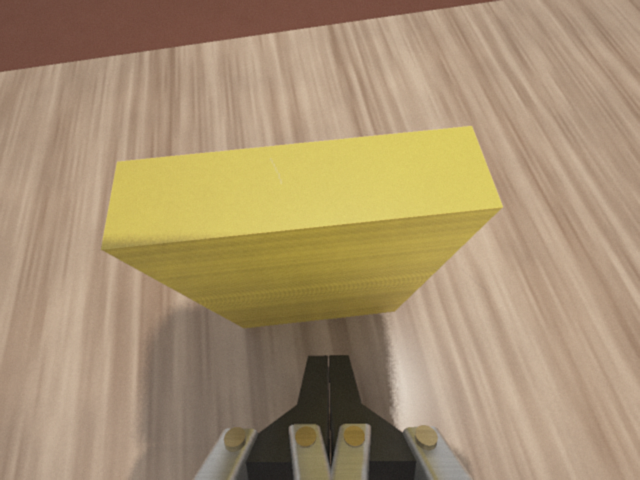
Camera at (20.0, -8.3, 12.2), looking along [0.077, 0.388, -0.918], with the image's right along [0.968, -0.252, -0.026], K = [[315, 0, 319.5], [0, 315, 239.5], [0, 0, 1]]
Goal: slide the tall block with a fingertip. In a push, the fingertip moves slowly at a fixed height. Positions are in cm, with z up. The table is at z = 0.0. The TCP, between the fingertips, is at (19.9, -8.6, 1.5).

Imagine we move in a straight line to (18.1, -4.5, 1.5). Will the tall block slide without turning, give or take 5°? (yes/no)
no
